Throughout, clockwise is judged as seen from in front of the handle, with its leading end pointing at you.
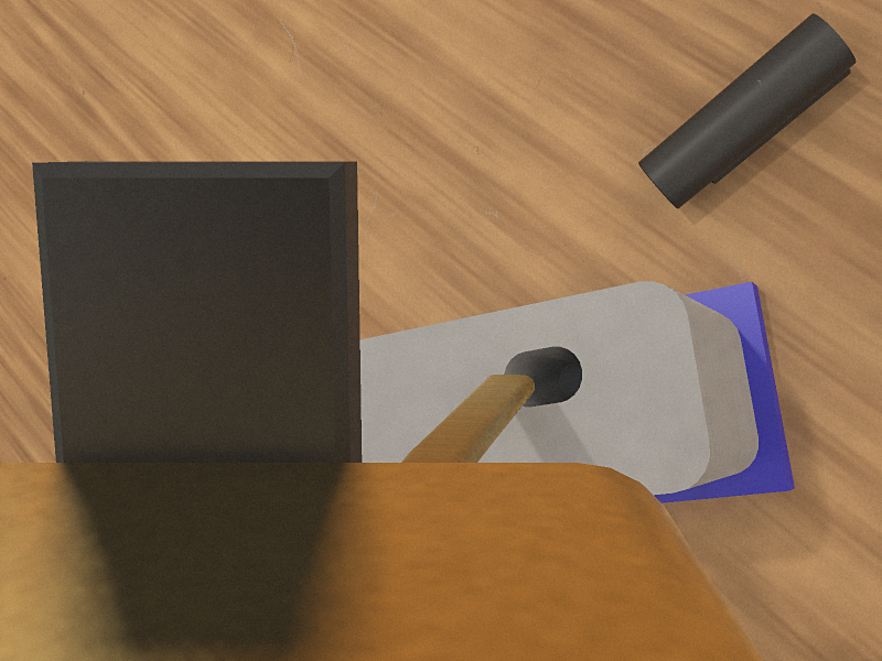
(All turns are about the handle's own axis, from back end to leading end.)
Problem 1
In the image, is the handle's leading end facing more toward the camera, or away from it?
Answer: away
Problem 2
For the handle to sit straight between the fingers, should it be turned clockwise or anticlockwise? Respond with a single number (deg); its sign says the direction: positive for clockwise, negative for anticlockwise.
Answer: -3
